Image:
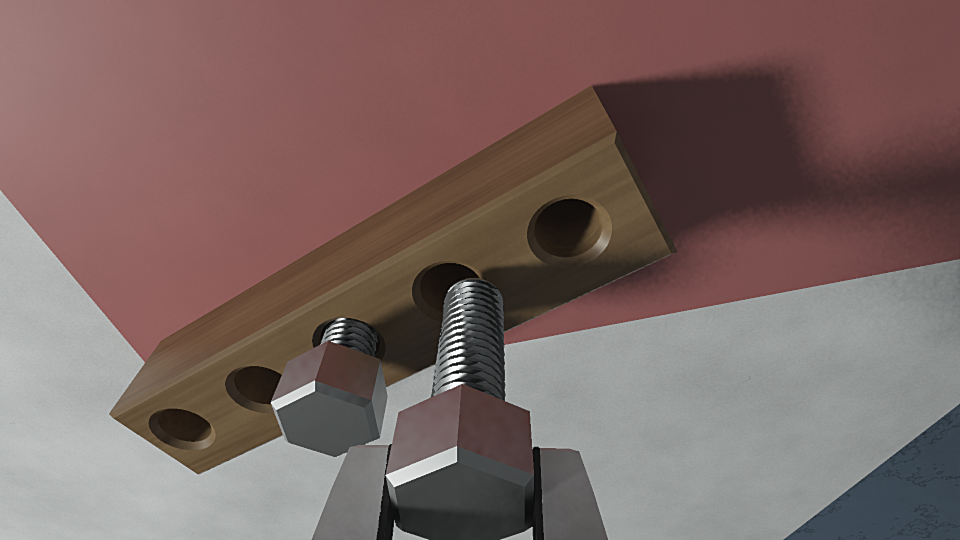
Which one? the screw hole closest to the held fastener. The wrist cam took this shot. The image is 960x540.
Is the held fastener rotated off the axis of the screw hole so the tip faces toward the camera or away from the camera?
Away

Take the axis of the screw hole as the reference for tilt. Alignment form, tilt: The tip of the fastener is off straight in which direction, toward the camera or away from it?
The tip is off straight by 2.4° away from the camera.

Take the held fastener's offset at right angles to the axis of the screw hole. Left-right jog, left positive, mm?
6.4 mm

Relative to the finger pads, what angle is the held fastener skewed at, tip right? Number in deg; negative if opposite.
0.0

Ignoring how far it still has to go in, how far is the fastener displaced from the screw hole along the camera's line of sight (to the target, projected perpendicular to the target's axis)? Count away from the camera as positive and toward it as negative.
-1.1 mm

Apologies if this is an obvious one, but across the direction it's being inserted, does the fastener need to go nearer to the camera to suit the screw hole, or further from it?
further

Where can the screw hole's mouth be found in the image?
(451, 293)

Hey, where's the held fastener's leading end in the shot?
(474, 301)

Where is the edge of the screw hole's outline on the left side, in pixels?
(419, 291)

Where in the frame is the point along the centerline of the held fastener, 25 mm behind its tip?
(470, 364)

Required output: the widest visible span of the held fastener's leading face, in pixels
54

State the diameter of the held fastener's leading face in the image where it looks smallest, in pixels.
44

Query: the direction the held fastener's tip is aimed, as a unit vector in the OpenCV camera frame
[0.03, -0.54, 0.84]

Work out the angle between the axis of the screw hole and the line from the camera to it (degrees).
37.4

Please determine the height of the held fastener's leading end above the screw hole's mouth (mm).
4.3

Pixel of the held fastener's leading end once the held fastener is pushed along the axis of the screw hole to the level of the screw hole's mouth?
(474, 291)

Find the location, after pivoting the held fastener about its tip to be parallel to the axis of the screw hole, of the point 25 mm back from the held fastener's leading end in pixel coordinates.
(472, 368)
